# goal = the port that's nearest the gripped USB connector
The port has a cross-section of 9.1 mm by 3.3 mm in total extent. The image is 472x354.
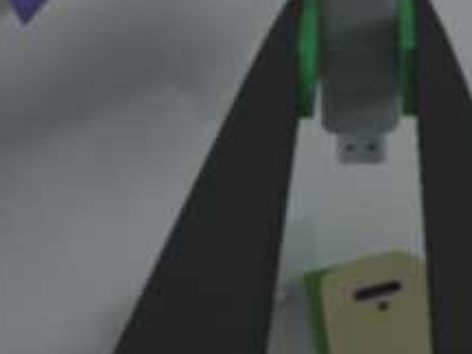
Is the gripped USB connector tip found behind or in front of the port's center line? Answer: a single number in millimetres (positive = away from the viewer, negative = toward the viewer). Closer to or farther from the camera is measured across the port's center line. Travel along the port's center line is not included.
-3
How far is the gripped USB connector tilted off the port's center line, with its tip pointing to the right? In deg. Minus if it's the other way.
-5
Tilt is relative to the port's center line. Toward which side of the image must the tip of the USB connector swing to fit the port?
Right
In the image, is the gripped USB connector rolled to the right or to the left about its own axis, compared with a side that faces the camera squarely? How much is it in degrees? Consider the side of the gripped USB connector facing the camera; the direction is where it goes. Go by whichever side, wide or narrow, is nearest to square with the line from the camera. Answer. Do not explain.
Left, 2°
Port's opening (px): (377, 291)
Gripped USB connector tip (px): (361, 160)
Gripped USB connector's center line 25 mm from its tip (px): (358, 26)
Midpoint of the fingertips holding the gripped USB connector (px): (359, 23)
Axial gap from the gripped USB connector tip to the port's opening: 29 mm
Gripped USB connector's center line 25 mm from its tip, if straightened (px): (344, 27)
